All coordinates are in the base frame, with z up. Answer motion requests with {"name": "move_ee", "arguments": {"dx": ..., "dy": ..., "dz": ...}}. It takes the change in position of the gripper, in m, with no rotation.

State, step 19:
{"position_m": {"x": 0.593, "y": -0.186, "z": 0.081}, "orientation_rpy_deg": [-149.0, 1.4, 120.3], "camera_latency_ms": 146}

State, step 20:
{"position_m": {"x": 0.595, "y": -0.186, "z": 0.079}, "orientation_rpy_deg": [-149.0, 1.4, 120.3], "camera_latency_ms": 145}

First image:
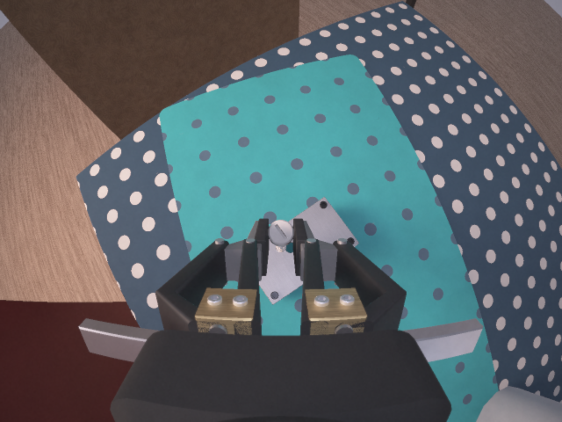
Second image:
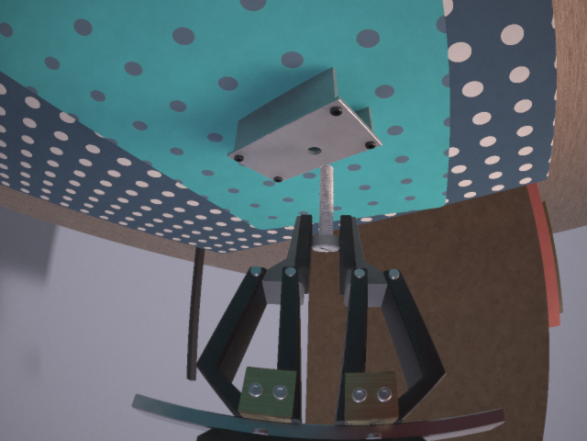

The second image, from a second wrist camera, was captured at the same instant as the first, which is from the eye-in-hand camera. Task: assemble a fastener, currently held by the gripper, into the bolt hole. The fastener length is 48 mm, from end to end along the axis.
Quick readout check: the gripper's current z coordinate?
0.079 m

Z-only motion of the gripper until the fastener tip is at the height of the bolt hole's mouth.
{"name": "move_ee", "arguments": {"dx": 0.000, "dy": 0.000, "dz": -0.013}}
